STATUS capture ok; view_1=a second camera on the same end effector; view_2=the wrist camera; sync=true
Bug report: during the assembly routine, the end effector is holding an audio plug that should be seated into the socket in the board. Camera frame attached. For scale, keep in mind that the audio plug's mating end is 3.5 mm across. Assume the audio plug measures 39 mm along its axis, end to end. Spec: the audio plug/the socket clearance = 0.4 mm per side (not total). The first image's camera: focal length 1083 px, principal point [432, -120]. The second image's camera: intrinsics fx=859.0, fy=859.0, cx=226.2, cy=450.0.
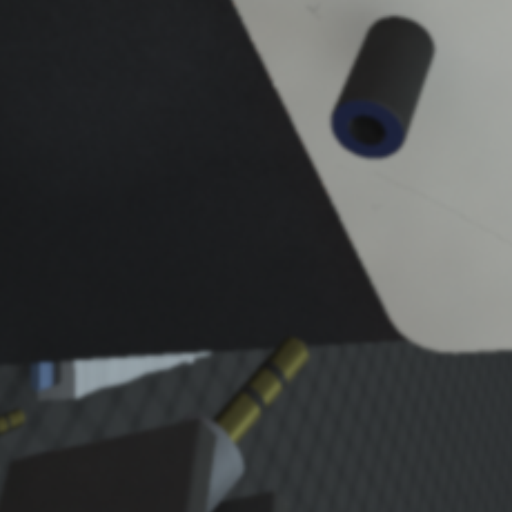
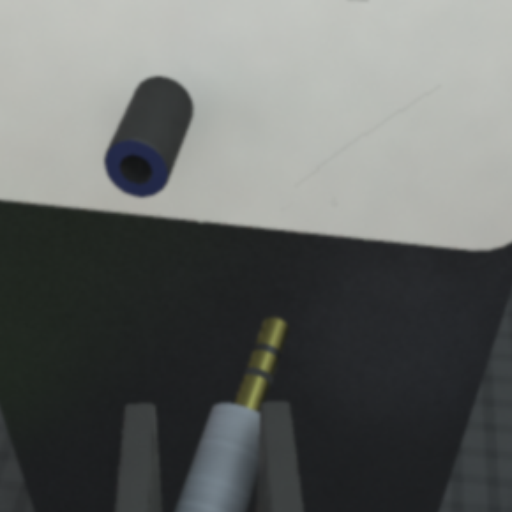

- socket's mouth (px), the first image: [367, 130]
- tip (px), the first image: [298, 346]
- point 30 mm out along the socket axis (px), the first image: [273, 373]
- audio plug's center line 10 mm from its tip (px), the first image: [238, 415]
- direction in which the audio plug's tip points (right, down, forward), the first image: [0.52, -0.38, 0.77]
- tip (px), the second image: [277, 322]
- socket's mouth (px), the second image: [136, 169]
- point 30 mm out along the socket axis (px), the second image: [65, 335]
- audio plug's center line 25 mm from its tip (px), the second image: [214, 501]
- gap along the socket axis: 10.3 mm
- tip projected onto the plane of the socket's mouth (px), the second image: [288, 270]
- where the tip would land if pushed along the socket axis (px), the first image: [325, 272]

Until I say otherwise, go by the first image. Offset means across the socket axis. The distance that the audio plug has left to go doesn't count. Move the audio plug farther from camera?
No

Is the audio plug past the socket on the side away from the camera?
Yes

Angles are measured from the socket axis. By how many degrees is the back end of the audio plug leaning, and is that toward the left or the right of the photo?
19°, toward the left.

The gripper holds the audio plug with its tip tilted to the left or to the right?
The tip is tilted to the right.
